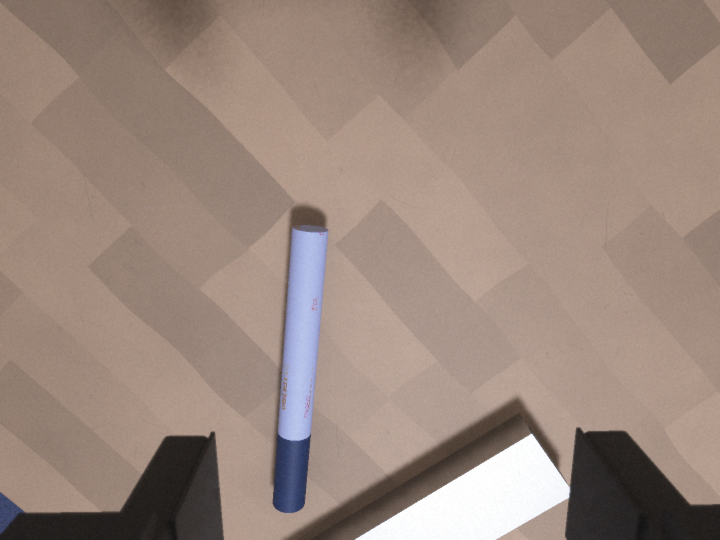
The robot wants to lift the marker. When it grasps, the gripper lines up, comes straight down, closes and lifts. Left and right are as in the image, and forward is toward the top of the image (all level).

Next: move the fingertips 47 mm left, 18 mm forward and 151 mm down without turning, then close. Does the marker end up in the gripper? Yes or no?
Yes

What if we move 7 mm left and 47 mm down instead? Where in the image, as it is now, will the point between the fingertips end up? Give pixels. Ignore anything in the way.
(356, 375)

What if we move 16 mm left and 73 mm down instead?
(326, 339)

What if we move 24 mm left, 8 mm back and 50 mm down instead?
(295, 397)

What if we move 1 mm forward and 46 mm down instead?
(384, 374)

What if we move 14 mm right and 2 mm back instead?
(470, 492)

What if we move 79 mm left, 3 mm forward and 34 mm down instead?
(65, 387)
